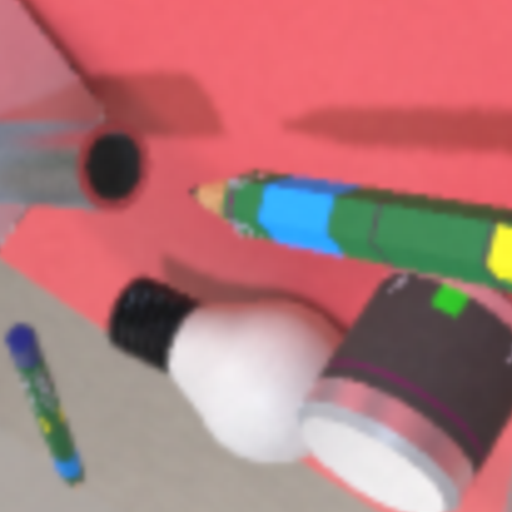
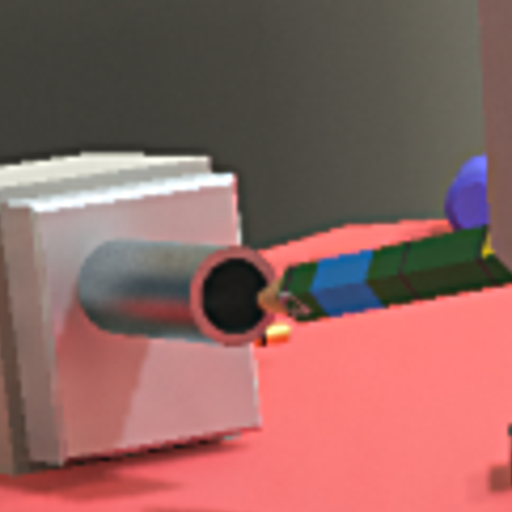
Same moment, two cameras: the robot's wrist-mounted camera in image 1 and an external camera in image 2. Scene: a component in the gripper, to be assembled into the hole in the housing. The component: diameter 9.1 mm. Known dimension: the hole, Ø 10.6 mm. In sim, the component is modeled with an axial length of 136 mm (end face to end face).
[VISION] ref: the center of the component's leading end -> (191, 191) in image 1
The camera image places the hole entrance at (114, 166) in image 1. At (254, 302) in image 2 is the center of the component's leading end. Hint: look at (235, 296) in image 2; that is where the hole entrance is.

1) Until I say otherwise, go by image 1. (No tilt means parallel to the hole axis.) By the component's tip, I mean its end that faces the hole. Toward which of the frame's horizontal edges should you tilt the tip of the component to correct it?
Toward the bottom edge

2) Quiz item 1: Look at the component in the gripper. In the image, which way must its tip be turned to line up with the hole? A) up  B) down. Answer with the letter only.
B

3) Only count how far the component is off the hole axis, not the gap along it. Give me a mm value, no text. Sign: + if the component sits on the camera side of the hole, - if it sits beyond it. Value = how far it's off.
-3

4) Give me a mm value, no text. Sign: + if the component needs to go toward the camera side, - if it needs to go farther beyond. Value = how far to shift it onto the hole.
3

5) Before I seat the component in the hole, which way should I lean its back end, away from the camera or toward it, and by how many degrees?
Away from the camera, by 7 degrees.

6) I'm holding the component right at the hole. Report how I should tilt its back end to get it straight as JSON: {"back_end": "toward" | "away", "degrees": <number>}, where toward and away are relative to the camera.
{"back_end": "away", "degrees": 7}

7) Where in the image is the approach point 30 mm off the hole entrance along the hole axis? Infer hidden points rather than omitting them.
(236, 171)

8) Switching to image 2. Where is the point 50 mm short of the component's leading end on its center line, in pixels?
(432, 268)

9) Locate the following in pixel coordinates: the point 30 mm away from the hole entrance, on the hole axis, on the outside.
(330, 304)

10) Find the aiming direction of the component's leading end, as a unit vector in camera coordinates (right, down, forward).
[-0.46, -0.01, 0.89]

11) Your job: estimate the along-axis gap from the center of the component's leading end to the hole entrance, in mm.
16 mm

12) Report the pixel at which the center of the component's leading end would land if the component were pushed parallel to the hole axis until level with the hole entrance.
(205, 298)

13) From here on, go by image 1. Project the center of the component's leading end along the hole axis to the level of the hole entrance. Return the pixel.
(129, 188)
